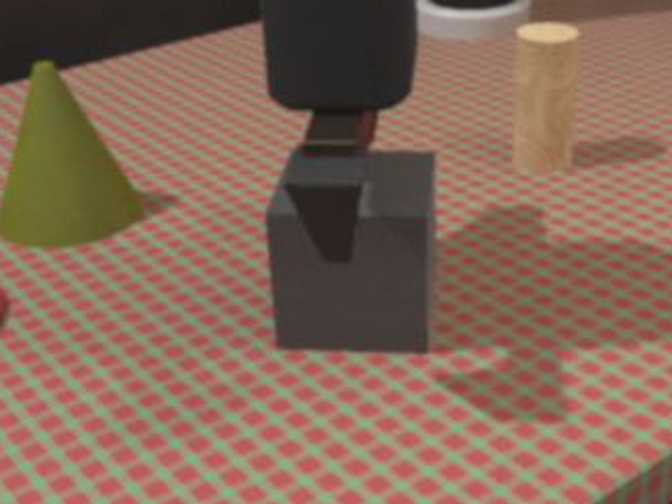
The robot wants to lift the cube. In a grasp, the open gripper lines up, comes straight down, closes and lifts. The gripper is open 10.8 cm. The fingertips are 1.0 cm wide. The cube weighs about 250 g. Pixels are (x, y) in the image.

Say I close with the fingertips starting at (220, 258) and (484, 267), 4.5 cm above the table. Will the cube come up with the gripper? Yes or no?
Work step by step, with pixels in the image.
Way in: clear.
The fingers overlap it by 2.0 cm from their tips.
Width at the pads: 6.4 cm
Once gripped, the pads press on it head-on.
Weight: about 250 g
Center of mass: (357, 248), 3.2 cm horizontally from the middle of where it's gripped
The pads can hold that.
Answer: Yes
